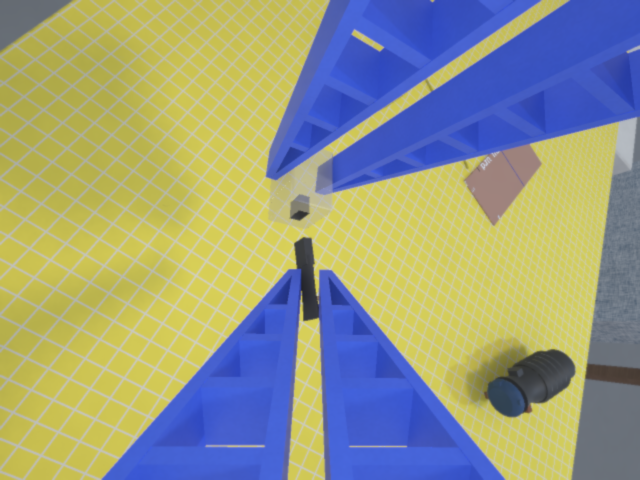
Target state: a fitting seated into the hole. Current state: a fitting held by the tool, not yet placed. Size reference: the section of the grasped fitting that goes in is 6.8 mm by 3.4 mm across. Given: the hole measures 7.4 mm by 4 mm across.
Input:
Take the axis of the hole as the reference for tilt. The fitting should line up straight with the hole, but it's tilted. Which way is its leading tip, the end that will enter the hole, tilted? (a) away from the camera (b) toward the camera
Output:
b
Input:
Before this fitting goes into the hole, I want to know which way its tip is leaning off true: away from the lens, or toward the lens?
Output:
Toward the lens
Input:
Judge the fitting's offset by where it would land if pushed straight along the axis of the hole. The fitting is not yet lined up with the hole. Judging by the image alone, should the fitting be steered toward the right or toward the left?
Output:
Toward the left
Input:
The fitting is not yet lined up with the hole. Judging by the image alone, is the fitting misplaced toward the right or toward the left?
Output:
Toward the right
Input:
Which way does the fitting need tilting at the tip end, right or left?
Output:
Right
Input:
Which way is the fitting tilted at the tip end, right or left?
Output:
Left
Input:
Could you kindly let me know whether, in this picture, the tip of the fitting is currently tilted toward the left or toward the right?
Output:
The tip is tilted toward the left.
